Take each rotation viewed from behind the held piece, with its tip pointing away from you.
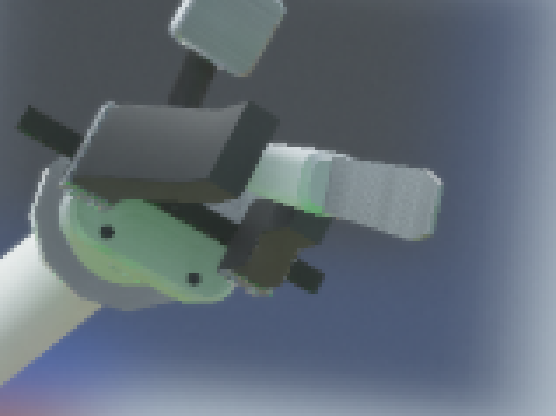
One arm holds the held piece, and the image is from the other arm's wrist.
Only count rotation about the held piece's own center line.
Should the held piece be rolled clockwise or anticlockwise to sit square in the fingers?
anticlockwise
